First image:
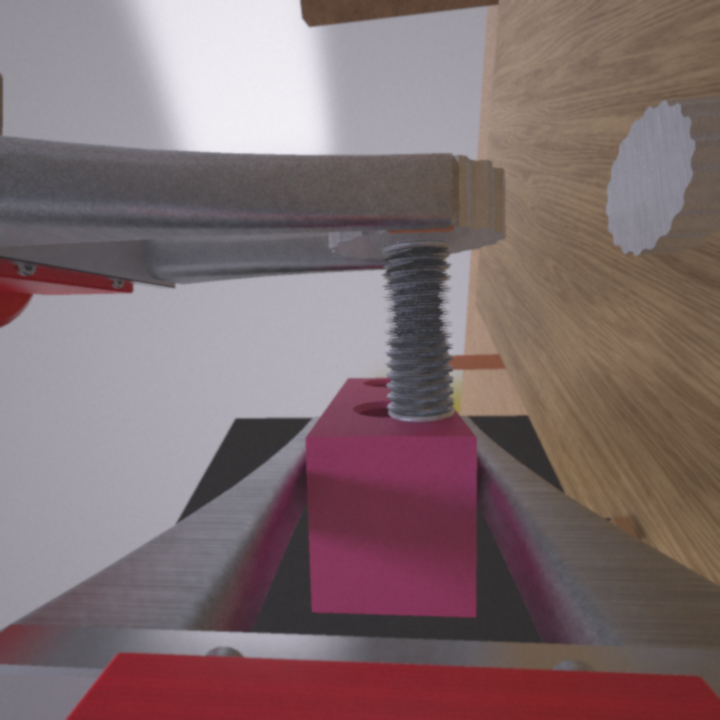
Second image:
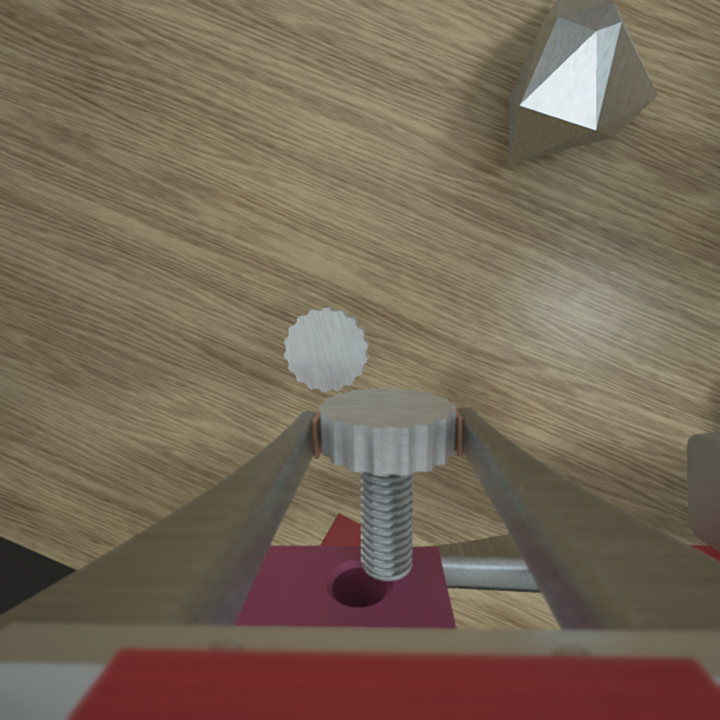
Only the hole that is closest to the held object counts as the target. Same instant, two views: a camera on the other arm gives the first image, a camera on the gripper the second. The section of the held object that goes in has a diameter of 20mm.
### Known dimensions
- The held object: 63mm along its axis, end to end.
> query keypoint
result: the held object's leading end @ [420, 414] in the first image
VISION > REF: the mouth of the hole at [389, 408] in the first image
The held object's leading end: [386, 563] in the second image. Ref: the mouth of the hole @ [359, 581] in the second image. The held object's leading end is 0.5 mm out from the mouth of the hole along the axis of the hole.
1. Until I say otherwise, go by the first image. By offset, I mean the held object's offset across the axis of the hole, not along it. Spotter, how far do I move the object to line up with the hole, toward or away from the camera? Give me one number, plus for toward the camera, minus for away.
-9.5 mm

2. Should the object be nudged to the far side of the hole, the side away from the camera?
Yes

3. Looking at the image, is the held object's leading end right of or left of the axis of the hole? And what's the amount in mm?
Right, 9.5 mm

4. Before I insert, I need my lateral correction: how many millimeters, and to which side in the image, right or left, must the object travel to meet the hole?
9.5 mm, left

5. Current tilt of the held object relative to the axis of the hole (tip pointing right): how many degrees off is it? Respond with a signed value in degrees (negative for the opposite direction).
1

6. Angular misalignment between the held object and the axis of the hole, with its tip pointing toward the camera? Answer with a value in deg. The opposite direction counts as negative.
-1
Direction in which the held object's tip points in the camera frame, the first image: [0.05, 0.99, 0.12]
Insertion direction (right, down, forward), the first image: [0.02, 1.00, 0.10]
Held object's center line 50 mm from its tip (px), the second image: [386, 440]
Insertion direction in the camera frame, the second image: [0.03, 0.99, 0.15]
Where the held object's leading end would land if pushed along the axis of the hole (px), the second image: [386, 564]
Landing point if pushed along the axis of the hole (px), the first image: [420, 415]
